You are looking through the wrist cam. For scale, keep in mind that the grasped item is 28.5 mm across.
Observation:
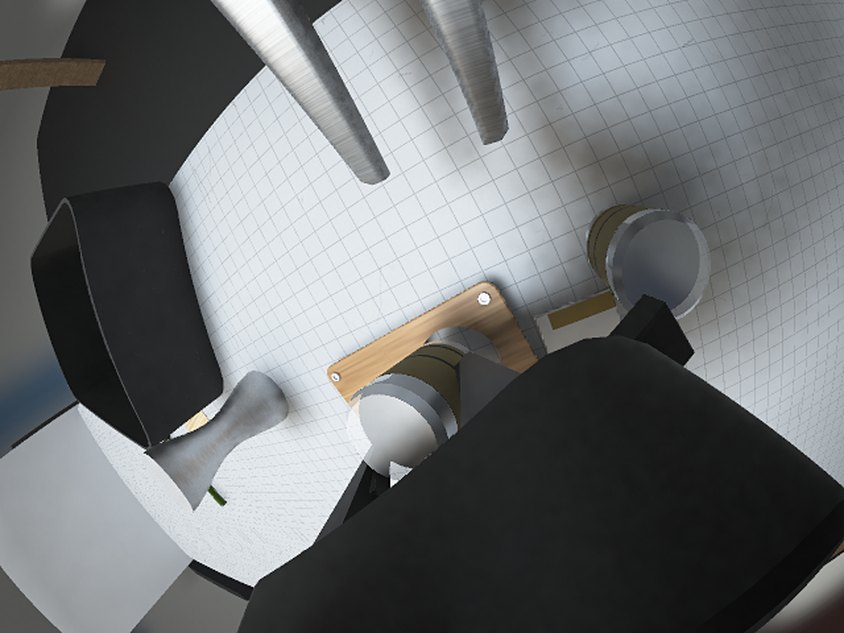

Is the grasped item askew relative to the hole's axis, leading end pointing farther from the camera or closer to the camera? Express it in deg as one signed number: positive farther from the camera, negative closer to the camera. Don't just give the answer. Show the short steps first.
If it were straight, the grasped item would be seen about 34° from end-on
It's seen about 29° from end-on
Its tail end leans 34 - 29 = 5° closer to the camera, so its leading end points farther from the camera
Answer: 5
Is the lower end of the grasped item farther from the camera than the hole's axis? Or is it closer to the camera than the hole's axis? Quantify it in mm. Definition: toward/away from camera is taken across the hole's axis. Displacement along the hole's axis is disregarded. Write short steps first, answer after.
Leading end at (447, 378), hole at (459, 365)
Gap along the axis ≈ 14.0 mm
Pushed straight in, it lands at (455, 359)
Its miss has a component of 3.9 px closer to the camera
Scale that way ≈ 2.25 px/mm
Offset = 3.9 / 2.25 = 1.7 mm
Answer: 1.7 mm closer
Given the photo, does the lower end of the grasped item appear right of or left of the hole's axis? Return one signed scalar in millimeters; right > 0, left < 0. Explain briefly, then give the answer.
Leading end at (447, 378), hole at (459, 365)
Gap along the axis ≈ 14.0 mm
Pushed straight in, it lands at (455, 359)
Its miss has a component of 5.9 px left
Scale that way ≈ 2.61 px/mm
Offset = 5.9 / 2.61 = 2.3 mm
Answer: -2.3
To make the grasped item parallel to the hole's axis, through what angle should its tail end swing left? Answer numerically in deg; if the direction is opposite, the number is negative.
-9
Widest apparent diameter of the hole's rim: 83 px
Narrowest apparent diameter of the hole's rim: 72 px
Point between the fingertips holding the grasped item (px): (422, 406)
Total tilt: 11°
